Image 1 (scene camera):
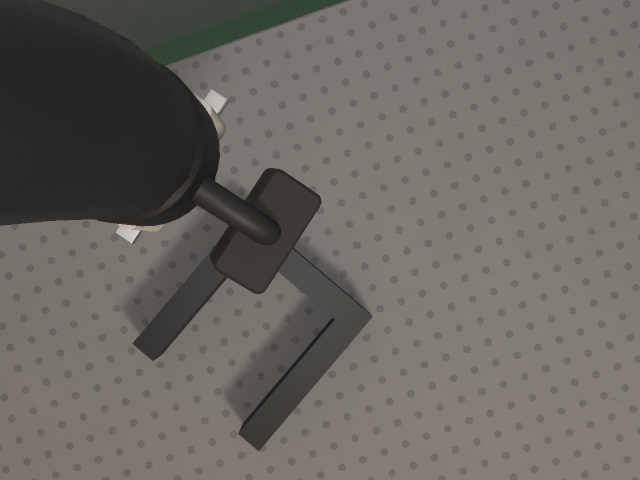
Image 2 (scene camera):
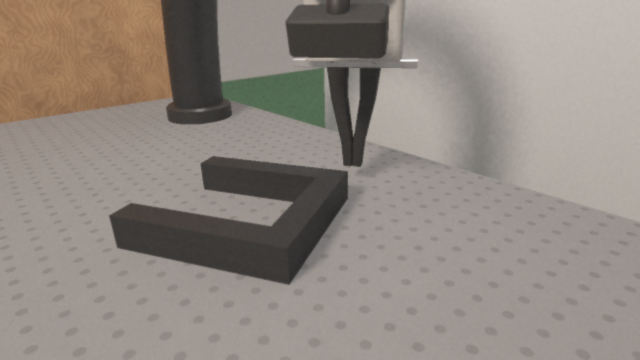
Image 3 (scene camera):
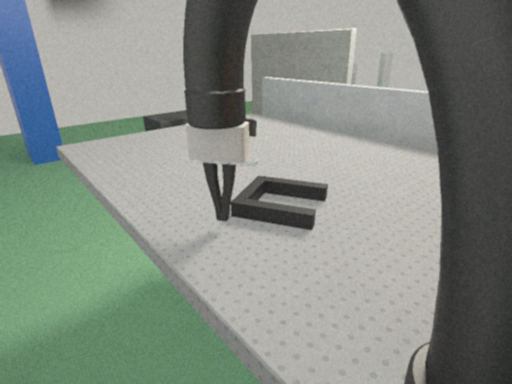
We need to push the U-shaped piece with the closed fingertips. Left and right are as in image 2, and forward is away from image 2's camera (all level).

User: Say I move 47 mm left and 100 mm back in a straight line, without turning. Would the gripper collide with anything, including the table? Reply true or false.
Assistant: true
